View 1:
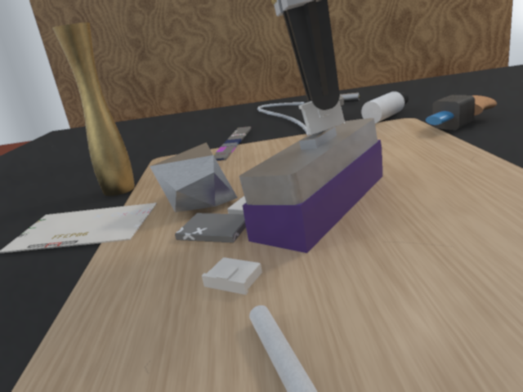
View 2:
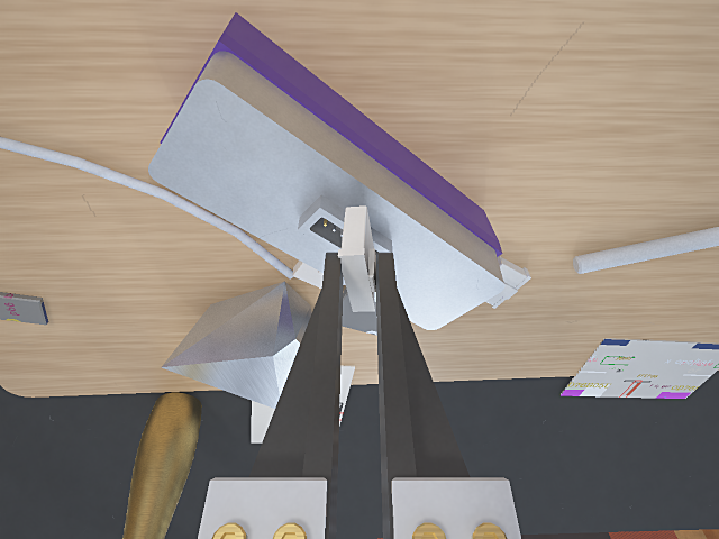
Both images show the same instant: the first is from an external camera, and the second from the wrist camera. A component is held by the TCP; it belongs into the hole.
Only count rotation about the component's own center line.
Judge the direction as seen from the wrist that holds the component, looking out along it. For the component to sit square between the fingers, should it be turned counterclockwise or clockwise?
Clockwise

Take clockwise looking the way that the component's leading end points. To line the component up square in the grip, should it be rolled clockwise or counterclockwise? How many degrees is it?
8.0° clockwise

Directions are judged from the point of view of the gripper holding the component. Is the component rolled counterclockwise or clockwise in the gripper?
Counterclockwise

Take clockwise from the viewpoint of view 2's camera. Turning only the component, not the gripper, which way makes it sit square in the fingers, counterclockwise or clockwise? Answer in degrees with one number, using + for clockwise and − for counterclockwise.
8.0
